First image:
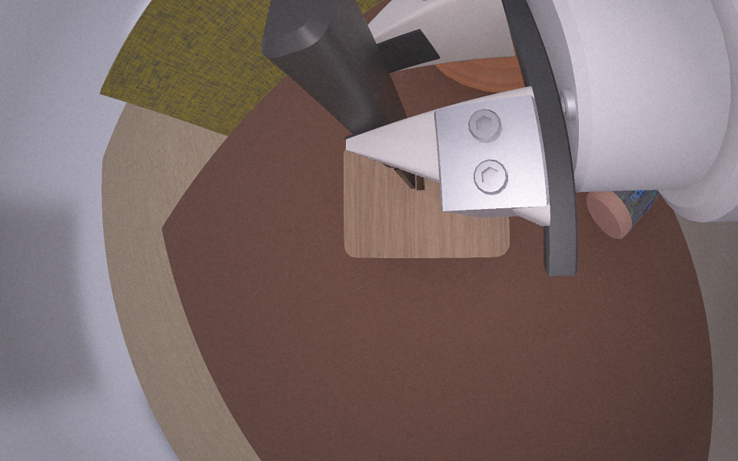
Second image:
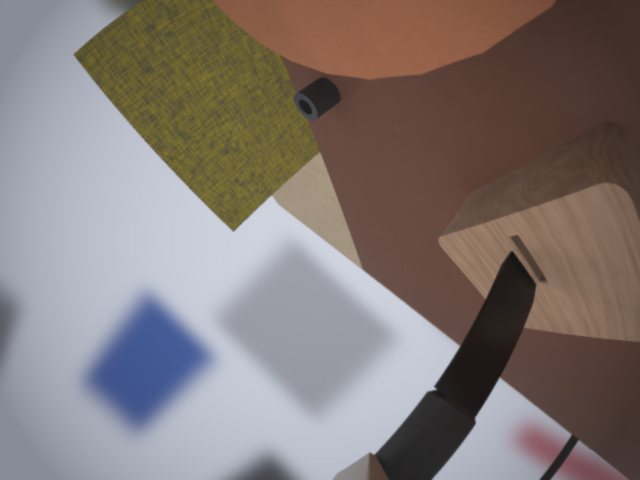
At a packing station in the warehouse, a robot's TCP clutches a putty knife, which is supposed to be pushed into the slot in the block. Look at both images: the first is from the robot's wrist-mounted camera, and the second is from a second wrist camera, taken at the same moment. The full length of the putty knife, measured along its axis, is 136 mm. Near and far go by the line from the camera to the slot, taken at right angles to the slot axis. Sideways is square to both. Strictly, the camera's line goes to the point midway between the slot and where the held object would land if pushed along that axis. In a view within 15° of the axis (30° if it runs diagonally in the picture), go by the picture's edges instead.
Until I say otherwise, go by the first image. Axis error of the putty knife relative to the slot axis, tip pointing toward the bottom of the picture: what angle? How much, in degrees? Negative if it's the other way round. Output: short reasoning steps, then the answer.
Tip at [413, 170]
50 mm back along its center line: [399, 146]
If it were straight, that would be at [385, 143]
The difference has a component of 4.0 px toward the bottom of the picture
At about 2.21 px/mm, that's 4.0 / 2.21 = 1.8 mm
Its rear end leans asin(1.8 / 50) = 2° that way, so its tip points toward the top of the picture
Answer: -2
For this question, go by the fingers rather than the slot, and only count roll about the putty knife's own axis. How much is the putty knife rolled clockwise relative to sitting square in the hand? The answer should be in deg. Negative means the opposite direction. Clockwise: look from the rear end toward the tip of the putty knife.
0
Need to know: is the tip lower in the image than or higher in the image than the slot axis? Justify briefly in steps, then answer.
Tip at [413, 170], slot at [419, 168]
Gap along the axis ≈ 2.0 mm
Pushed straight in, it lands at [414, 171]
Its miss has a component of 3.2 px toward the bottom of the picture
Scale that way ≈ 1.61 px/mm
Offset = 3.2 / 1.61 = 2.0 mm
Answer: lower
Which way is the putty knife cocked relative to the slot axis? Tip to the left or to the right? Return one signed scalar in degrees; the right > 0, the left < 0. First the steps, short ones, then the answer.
Tip at [413, 170]
50 mm back along its center line: [399, 146]
If it were straight, that would be at [385, 143]
The difference has a component of 13.4 px to the right
At about 2.28 px/mm, that's 13.4 / 2.28 = 5.9 mm
Its rear end leans asin(5.9 / 50) = 7° that way, so its tip points to the left
Answer: -7
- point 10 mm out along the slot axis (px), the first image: [415, 163]
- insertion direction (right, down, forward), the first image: [0.39, 0.04, 0.92]
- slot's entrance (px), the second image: [529, 260]
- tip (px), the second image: [524, 268]
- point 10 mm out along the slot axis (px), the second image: [519, 280]
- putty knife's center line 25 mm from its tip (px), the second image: [503, 321]
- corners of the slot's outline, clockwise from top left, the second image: [509, 238], [517, 236], [546, 282], [538, 282]
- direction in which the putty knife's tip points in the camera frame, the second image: [0.65, -0.71, 0.29]
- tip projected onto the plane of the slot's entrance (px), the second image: [526, 264]
